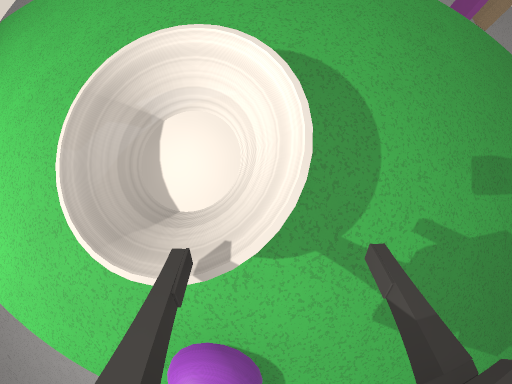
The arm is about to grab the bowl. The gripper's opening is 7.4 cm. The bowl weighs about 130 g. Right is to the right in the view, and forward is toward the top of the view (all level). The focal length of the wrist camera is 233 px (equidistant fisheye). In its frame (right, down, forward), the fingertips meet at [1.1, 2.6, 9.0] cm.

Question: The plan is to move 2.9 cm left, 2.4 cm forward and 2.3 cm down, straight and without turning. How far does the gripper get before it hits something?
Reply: All the way

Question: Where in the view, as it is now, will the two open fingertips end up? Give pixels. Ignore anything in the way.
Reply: [153, 201] and [293, 200]

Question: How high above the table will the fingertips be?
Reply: 3.2 cm

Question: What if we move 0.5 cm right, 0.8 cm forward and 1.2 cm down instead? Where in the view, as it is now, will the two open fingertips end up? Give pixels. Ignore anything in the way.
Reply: [208, 235] and [364, 231]

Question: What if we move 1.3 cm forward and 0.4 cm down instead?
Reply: [194, 223] and [362, 220]

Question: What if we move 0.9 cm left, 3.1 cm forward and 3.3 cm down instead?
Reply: [193, 191] and [325, 189]
